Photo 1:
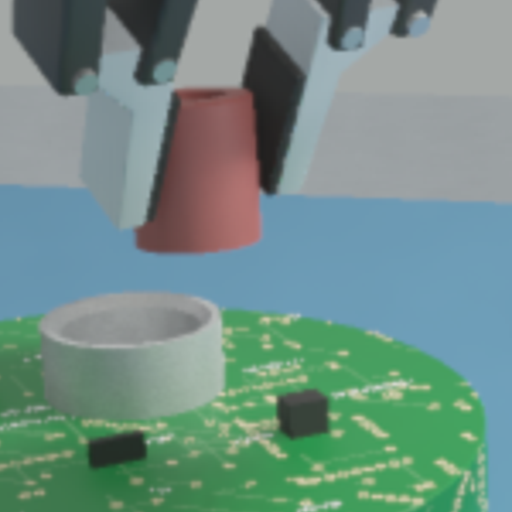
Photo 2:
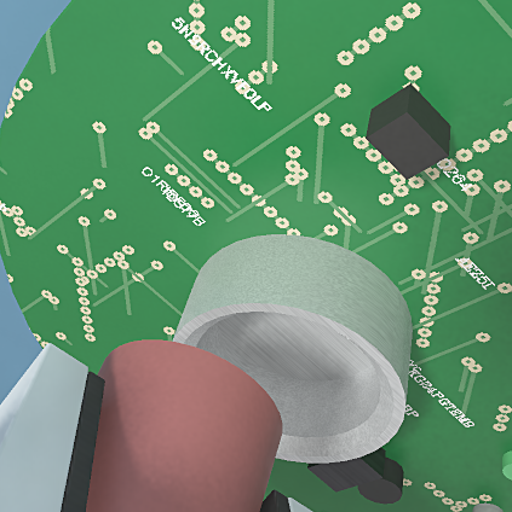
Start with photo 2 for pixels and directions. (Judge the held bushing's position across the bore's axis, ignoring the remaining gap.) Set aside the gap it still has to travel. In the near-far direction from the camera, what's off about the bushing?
It's too near the camera.

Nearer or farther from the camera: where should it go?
farther

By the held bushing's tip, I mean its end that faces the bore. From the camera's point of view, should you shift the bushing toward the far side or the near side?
The far side

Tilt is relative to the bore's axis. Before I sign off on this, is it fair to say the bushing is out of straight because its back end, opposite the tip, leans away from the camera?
Yes

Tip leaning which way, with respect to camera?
Toward the camera.

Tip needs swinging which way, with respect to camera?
Away from the camera.

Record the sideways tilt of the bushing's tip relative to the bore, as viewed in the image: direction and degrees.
Right, 3.0°

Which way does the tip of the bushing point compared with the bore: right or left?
Right

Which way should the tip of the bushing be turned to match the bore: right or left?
Left

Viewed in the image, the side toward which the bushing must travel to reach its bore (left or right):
Right

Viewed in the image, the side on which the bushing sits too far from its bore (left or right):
Left

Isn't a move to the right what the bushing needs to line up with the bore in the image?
Yes
